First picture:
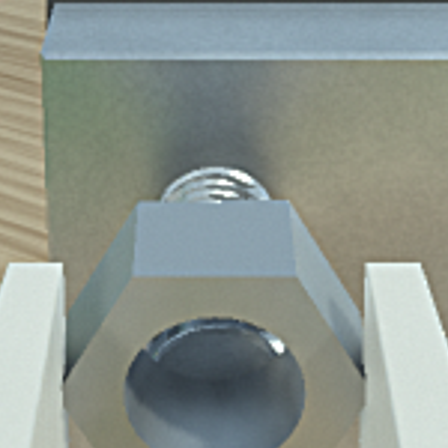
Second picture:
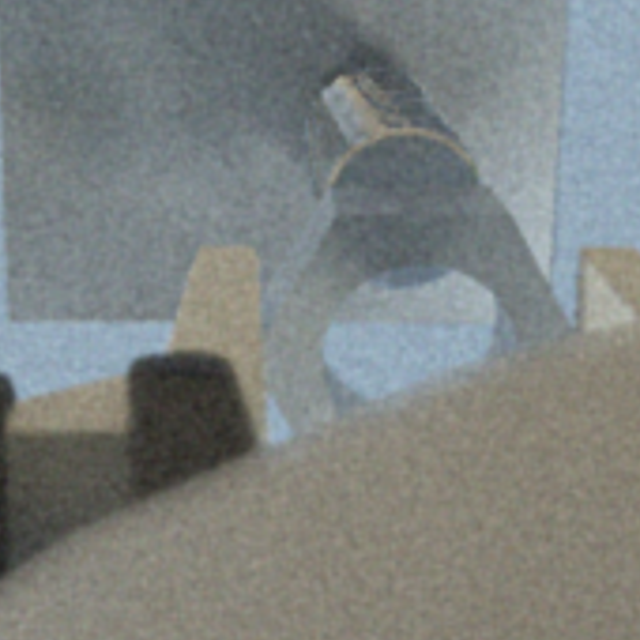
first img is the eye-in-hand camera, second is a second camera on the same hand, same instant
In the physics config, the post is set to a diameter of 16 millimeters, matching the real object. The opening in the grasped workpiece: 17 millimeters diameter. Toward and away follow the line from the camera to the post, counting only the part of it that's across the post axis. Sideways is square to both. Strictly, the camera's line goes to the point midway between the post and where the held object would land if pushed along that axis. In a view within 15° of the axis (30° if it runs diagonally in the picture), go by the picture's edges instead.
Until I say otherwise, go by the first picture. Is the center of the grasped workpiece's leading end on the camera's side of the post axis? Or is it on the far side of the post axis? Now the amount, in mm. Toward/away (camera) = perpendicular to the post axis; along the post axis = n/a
camera's side, 10.3 mm
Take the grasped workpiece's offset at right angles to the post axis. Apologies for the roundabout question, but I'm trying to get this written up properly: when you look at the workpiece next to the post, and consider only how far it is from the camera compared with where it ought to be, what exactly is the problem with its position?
It's too close to the camera
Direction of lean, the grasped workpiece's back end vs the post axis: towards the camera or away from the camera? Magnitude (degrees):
away, 2°
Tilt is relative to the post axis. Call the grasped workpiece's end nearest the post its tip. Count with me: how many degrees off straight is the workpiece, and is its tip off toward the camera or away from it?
2 degrees, toward the camera.
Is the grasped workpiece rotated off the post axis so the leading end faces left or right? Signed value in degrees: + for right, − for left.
0
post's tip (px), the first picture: (216, 394)
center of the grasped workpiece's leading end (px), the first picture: (213, 310)
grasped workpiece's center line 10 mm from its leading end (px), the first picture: (214, 371)
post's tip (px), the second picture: (404, 210)
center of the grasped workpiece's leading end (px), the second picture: (404, 319)
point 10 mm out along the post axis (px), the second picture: (416, 237)
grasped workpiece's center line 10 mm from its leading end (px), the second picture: (415, 348)
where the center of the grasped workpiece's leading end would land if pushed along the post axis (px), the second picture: (404, 317)
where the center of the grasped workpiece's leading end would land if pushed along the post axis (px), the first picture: (213, 307)
